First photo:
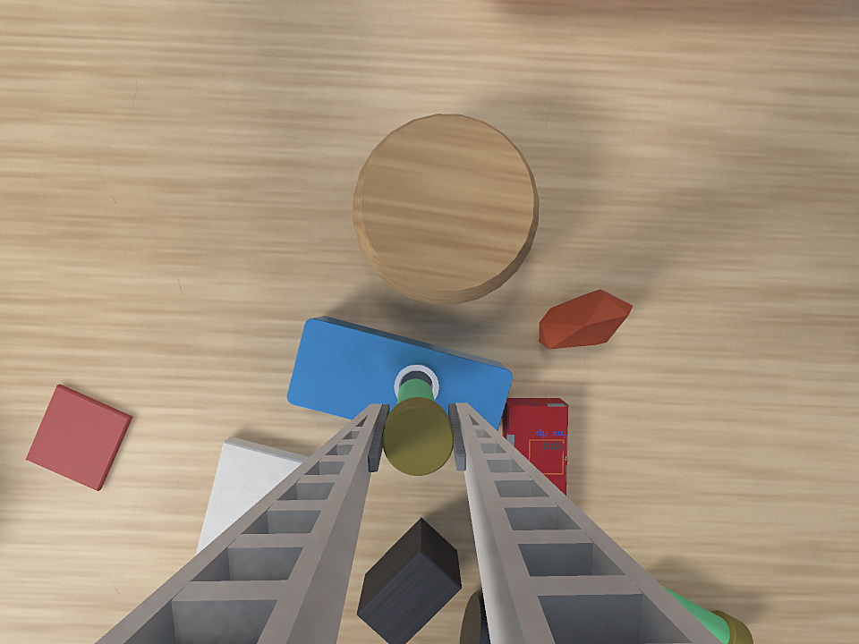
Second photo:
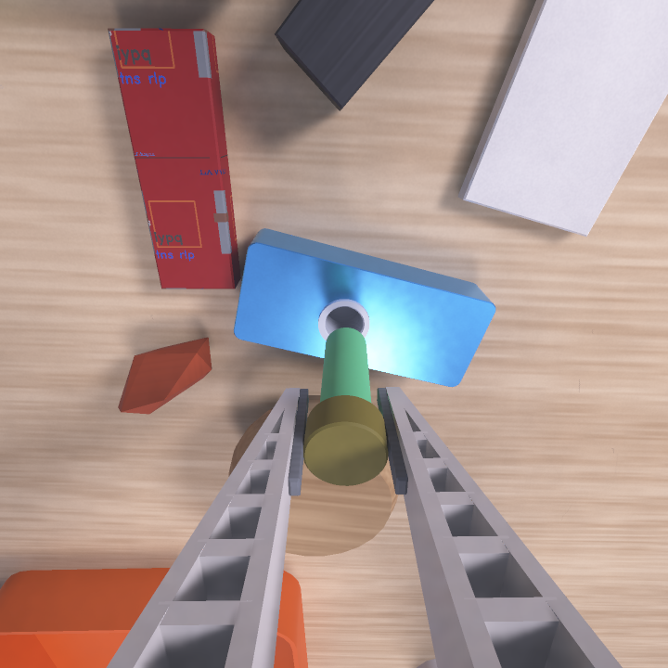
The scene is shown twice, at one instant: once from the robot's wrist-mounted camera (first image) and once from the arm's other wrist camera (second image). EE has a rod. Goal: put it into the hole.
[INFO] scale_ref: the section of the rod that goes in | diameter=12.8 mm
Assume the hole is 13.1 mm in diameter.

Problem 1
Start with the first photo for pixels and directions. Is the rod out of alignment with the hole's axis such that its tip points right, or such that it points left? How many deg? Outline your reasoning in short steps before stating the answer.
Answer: Tip at (415, 396)
30 mm back along its center line: (417, 420)
If it were straight, that would be at (413, 420)
The difference has a component of 3.9 px right
At about 3.44 px/mm, that's 3.9 / 3.44 = 1.1 mm
Its tail end leans asin(1.1 / 30) = 2° that way, so its tip points left
So: left, 2 deg
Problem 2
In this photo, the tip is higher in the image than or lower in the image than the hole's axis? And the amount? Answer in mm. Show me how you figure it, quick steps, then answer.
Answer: Tip at (415, 396), hole at (416, 387)
Gap along the axis ≈ 14.9 mm
Pushed straight in, it lands at (416, 387)
Its miss has a component of 0.1 px down in the image
Scale that way ≈ 2.48 px/mm
Offset = 0.1 / 2.48 = 0.0 mm
So: 0.0 mm
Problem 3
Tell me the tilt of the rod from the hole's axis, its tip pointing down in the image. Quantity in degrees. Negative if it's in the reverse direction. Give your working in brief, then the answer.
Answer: Tip at (415, 396)
30 mm back along its center line: (417, 420)
If it were straight, that would be at (413, 420)
The difference has a component of 0.2 px up in the image
At about 3.38 px/mm, that's 0.2 / 3.38 = 0.1 mm
Its tail end leans asin(0.1 / 30) = 0° that way
So: 0
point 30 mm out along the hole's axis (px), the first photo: (414, 407)
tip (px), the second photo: (345, 345)
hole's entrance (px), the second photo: (344, 324)
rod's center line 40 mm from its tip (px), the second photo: (345, 432)
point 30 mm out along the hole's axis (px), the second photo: (347, 372)
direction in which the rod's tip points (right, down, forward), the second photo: [0.03, -0.47, 0.88]
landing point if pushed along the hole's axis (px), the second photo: (344, 324)
